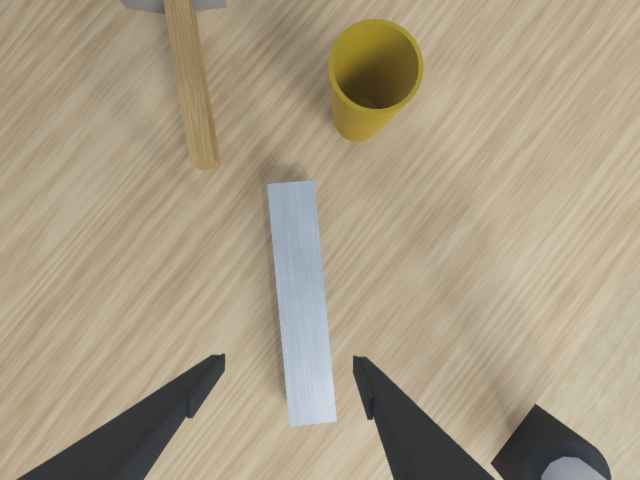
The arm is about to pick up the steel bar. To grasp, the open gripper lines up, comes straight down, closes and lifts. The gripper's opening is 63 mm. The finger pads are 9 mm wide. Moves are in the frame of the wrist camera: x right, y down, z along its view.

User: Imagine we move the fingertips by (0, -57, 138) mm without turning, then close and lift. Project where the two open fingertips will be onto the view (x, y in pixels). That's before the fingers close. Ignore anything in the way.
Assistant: (272, 243) and (337, 244)

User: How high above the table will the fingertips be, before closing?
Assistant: 9 mm

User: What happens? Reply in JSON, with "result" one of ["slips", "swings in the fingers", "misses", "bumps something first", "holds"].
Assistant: {"result": "swings in the fingers"}
